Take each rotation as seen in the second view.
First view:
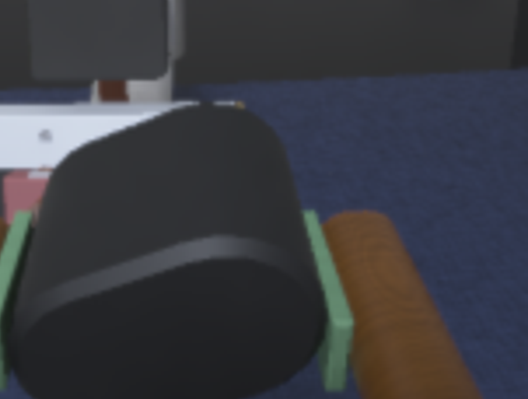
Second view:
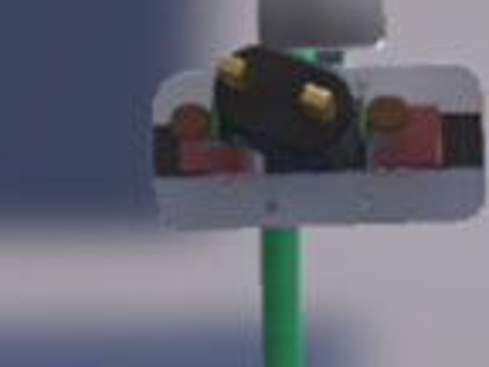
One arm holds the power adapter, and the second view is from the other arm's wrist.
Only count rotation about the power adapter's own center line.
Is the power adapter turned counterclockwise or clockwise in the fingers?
clockwise
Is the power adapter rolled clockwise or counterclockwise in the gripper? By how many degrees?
clockwise, 23.1°
